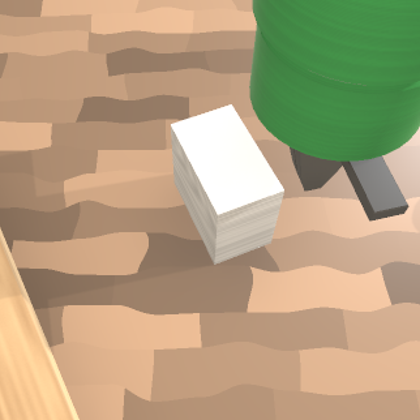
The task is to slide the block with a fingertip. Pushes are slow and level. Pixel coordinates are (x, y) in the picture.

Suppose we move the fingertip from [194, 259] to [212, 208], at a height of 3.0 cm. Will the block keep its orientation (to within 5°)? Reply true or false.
false
